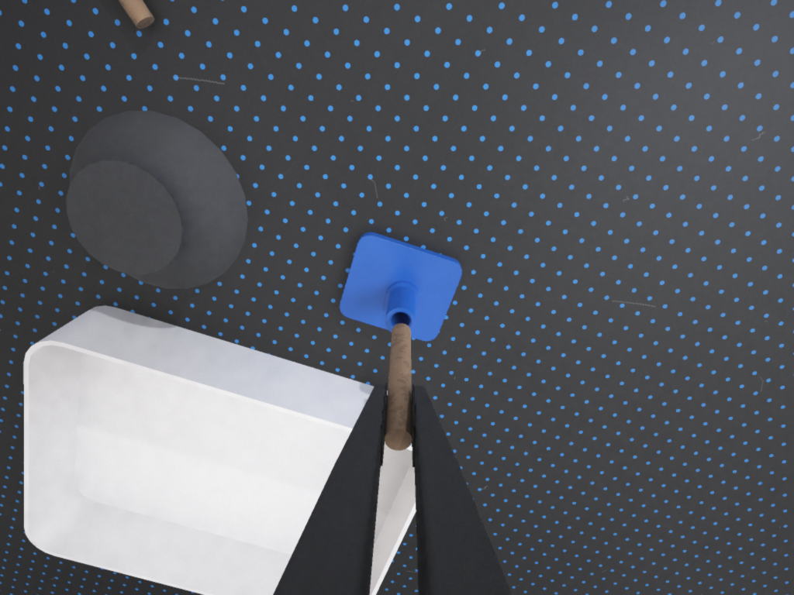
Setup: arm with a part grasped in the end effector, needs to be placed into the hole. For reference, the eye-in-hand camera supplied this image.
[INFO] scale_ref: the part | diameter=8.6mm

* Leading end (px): (401, 331)
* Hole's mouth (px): (400, 321)
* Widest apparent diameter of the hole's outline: 19 px
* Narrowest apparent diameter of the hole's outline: 17 px
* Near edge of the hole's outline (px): (401, 312)
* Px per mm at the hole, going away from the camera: 1.9
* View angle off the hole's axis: 26 degrees
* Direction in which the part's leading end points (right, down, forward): [0.02, -0.41, 0.91]
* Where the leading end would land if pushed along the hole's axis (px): (402, 323)

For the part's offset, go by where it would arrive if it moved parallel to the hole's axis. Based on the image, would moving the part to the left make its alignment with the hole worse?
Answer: No

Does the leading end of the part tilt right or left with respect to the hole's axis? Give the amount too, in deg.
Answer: Left, 2 degrees
